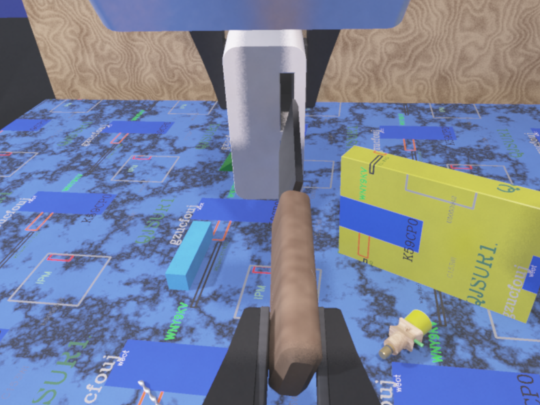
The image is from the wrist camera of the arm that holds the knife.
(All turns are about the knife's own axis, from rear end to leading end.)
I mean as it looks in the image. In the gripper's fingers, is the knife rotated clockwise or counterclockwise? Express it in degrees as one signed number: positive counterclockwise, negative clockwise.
-14

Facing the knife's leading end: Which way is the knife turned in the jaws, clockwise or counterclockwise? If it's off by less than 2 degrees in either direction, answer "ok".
Counterclockwise

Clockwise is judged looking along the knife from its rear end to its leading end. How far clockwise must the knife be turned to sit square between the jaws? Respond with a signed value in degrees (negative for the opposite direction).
-14

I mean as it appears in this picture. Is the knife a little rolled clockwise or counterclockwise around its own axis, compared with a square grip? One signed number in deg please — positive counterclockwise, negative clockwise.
-14
